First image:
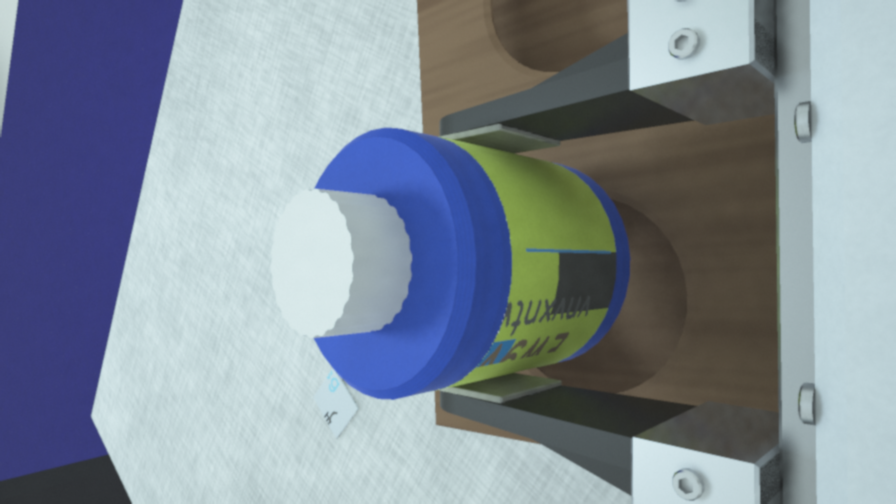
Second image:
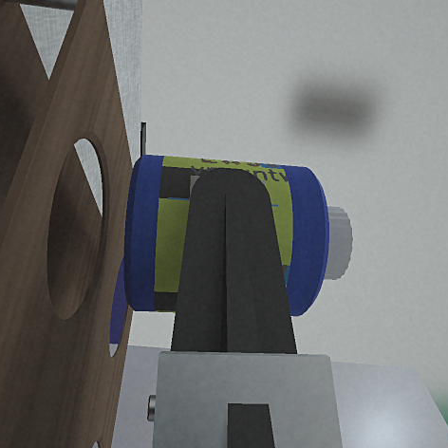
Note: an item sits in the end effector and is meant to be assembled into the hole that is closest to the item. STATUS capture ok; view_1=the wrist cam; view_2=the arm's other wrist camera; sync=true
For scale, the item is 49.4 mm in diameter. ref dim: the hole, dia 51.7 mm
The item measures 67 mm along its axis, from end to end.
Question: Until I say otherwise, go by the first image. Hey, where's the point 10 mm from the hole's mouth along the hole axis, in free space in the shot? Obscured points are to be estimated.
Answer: x=565, y=298
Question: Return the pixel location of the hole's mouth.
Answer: x=584, y=295
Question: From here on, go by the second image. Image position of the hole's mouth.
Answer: x=86, y=229
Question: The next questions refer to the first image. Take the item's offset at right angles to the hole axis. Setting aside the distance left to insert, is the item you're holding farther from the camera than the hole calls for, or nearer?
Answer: Farther
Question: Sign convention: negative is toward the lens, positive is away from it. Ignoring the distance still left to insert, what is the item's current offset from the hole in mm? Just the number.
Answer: 4.4
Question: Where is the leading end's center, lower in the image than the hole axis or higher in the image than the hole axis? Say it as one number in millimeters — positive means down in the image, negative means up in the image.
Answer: -9.2
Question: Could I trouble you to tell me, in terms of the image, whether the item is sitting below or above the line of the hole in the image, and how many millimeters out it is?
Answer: Above, 9.2 mm
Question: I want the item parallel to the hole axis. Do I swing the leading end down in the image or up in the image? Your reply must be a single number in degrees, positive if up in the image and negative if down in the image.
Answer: 1
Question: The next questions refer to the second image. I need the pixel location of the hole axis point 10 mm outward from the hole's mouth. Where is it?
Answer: x=120, y=233
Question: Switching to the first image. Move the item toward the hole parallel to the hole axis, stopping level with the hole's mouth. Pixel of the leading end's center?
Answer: x=565, y=261
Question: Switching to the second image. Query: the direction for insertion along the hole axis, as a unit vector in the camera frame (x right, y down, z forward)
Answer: [-0.99, -0.10, -0.07]
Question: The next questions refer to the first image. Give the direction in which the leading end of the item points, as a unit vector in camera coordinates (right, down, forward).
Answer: [0.69, 0.01, 0.72]
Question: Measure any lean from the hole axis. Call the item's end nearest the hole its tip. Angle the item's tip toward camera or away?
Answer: away
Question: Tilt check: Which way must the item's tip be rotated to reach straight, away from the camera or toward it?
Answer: The tip must be rotated 3° away from the camera.
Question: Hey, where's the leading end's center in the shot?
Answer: x=541, y=262
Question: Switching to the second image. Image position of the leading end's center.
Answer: x=134, y=232
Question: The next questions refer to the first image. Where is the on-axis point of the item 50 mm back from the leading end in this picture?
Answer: x=388, y=263
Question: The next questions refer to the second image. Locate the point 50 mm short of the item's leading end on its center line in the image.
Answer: x=286, y=240
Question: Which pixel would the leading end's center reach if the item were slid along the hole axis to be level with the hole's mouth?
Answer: x=95, y=228
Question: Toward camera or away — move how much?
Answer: 10.2 mm toward the camera.
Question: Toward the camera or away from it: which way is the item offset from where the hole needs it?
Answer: Away
